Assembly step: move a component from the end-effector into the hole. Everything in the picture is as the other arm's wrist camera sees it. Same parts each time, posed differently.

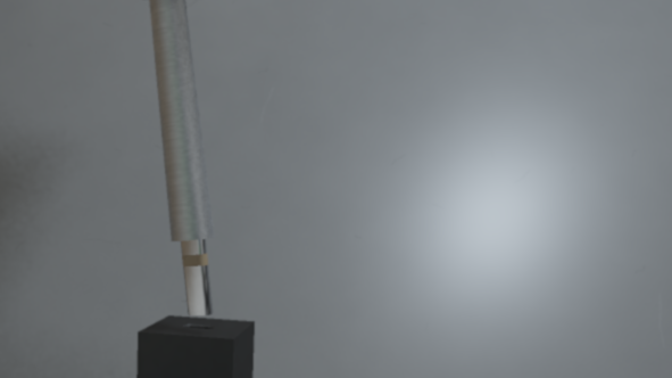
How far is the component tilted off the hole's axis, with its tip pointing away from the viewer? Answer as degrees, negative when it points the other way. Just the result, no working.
-3
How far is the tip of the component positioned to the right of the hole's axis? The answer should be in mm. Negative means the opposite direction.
+0.2
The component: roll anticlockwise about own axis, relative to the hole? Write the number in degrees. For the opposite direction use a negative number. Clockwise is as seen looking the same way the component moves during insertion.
-20
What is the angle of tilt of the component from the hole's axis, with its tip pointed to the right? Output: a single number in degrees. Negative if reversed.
+8
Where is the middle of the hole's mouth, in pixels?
[199, 326]

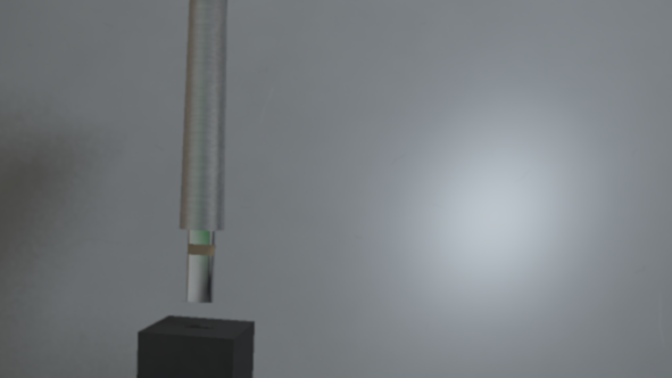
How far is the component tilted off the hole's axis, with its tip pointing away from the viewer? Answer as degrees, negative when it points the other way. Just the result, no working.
0
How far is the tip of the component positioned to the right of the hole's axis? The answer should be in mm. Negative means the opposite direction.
0.0
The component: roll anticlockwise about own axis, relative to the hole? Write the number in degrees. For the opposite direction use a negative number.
0
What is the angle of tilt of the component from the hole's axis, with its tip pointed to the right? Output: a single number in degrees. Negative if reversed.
0
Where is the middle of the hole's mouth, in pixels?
[199, 326]

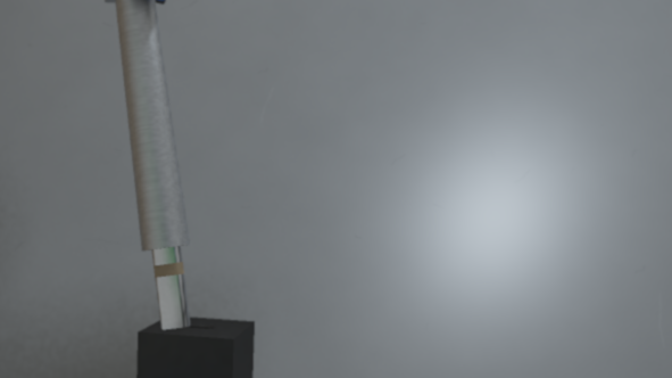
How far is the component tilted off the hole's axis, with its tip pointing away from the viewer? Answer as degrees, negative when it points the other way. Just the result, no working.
-7
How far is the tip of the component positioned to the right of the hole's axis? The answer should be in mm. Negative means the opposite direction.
-3.7
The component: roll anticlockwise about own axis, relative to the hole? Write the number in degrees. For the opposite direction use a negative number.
-4
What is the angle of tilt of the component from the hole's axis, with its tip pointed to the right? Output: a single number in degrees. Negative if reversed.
+9
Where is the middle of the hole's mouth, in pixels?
[199, 326]

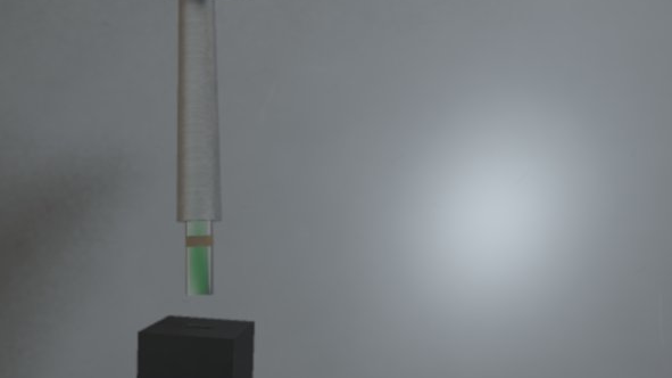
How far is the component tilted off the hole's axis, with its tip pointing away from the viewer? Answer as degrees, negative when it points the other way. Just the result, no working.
-9
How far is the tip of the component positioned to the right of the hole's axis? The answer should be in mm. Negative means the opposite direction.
0.0
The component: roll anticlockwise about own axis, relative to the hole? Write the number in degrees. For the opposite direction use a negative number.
+1
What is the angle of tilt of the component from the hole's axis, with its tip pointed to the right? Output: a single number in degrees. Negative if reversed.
+2
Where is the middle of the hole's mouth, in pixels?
[199, 326]

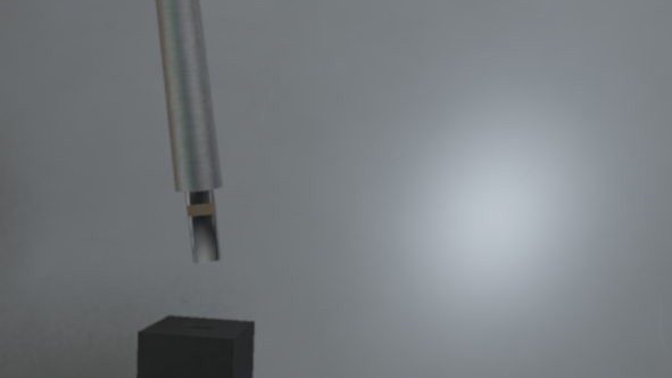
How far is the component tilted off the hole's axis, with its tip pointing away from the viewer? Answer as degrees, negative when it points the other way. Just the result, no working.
+8
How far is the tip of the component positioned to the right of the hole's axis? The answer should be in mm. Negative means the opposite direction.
+1.1
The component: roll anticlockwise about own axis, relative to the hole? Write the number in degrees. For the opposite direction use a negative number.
+15
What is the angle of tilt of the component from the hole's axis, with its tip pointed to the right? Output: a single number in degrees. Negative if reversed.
+8
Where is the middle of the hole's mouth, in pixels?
[199, 326]
